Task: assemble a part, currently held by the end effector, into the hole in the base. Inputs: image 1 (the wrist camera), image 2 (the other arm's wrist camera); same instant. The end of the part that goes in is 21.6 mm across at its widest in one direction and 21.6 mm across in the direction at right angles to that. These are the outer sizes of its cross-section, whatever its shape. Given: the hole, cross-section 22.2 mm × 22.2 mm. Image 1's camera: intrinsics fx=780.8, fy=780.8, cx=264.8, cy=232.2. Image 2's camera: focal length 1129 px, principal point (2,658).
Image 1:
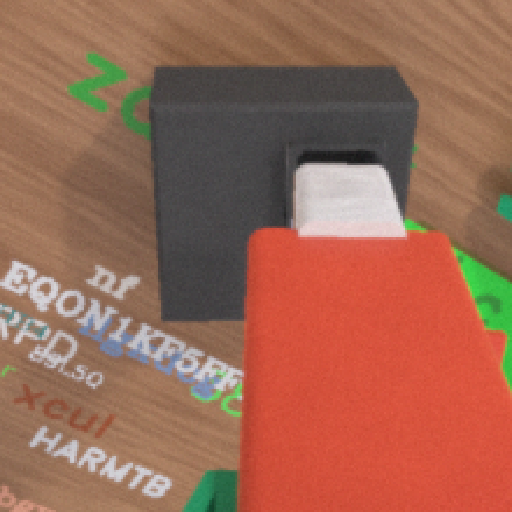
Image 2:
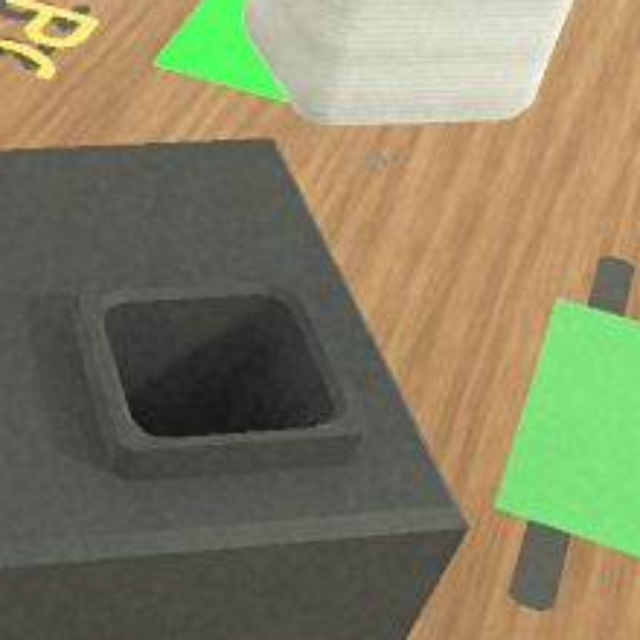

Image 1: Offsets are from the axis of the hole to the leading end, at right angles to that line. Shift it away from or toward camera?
Away

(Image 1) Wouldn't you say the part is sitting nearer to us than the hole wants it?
Yes

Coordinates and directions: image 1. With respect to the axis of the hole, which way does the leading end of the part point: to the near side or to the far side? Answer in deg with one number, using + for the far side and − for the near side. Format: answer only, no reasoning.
+1.8

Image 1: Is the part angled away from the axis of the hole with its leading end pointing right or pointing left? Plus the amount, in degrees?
Right, 3.5°

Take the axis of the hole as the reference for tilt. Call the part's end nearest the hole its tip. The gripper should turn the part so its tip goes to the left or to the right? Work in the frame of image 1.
So the tip goes to the left.

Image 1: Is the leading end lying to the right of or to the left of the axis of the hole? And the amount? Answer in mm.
Left, 0.4 mm

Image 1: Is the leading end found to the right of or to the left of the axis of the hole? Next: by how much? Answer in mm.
Left, 0.4 mm
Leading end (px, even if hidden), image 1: (338,204)
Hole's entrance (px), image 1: (335,189)
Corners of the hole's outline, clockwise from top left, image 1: (297,152), (378,151), (371,223), (294,224)
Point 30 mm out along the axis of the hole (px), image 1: (353,244)
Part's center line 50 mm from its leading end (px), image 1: (360,330)
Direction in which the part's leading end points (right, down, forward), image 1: [0.00, -0.49, 0.87]
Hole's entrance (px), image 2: (217,355)
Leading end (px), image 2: (378,69)
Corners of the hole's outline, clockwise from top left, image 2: (98,296), (286,285), (346,418), (139,433)
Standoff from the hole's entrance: 28.7 mm
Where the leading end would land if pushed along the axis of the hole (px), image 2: (298,324)
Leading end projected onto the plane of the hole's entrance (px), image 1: (322,154)
